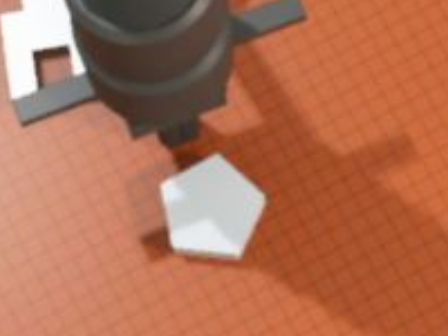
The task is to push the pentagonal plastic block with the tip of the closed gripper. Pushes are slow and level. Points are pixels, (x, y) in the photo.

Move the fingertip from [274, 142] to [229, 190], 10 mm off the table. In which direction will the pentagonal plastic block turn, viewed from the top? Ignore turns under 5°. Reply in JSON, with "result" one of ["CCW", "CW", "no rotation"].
{"result": "no rotation"}
